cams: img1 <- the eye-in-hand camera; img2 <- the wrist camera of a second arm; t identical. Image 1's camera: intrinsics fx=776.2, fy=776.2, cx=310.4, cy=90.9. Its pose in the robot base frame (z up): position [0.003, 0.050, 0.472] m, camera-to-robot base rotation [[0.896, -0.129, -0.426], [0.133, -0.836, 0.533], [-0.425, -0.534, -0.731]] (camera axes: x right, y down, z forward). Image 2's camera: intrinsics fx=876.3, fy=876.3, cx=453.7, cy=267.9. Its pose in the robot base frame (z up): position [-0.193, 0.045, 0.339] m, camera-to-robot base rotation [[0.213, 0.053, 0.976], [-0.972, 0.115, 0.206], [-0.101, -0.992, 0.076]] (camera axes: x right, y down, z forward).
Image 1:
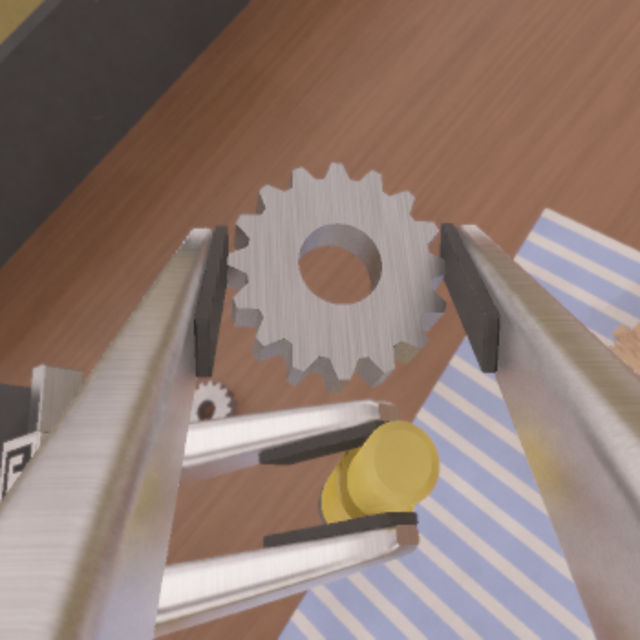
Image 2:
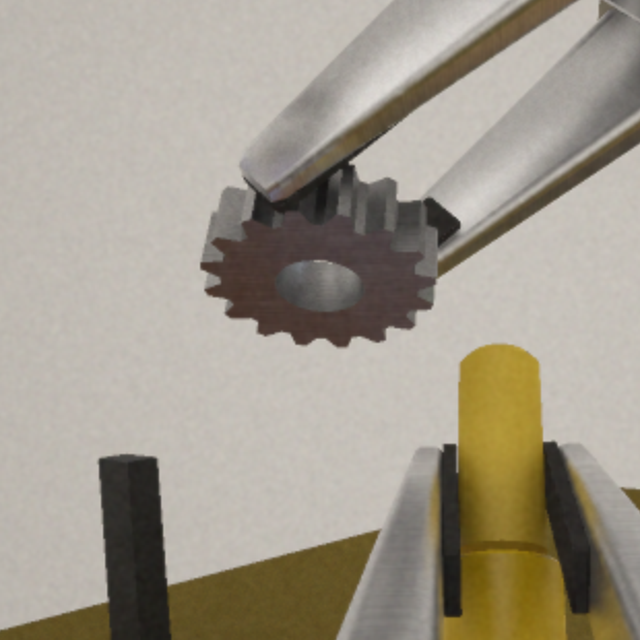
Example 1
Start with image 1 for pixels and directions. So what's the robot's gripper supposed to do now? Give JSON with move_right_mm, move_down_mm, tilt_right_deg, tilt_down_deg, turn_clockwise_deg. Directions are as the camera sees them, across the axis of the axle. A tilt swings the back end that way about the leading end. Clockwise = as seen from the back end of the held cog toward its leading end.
{"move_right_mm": 12.4, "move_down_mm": 28.3, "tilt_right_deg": -4, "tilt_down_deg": 1, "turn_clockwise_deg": 0}

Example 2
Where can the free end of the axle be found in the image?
x=402, y=461

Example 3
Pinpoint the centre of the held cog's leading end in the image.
x=331, y=283

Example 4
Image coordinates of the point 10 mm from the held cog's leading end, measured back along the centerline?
x=340, y=263

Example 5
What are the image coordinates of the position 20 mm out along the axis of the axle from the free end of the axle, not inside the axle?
x=423, y=443

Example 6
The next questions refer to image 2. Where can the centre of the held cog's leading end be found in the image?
x=319, y=287

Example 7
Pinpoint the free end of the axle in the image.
x=499, y=357

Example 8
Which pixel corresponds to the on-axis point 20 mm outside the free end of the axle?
x=497, y=256

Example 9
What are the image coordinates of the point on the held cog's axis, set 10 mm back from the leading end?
x=325, y=238

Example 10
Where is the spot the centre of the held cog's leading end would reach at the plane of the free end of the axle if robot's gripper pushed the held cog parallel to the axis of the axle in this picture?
x=315, y=328

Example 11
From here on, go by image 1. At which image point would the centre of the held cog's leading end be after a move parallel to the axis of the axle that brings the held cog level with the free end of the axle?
x=328, y=296

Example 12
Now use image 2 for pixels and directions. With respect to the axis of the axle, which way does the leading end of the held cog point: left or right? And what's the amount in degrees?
0°
